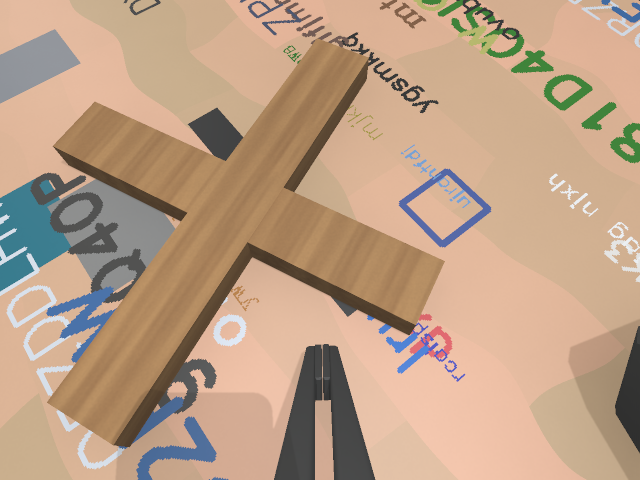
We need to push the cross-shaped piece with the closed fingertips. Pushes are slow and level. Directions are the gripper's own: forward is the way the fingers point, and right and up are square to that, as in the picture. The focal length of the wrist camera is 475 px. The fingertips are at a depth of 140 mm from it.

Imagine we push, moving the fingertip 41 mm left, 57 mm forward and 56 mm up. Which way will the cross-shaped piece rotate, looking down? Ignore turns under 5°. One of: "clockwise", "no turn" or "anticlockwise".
no turn
